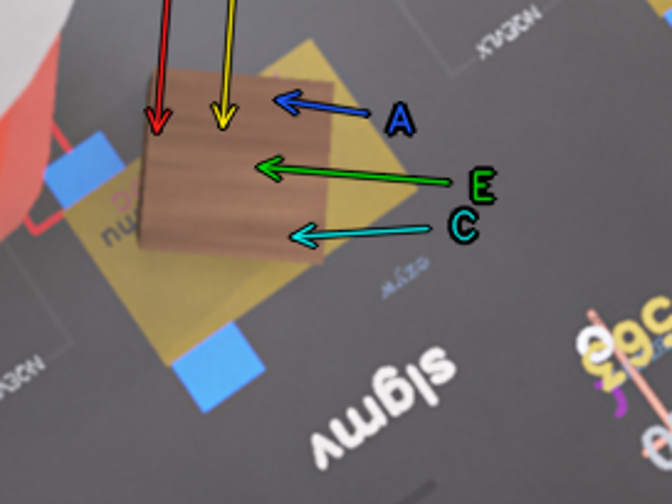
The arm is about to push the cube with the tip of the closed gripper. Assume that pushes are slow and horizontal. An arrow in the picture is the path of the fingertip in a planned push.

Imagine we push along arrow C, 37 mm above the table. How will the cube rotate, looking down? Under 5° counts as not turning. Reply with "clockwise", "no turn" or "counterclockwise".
clockwise
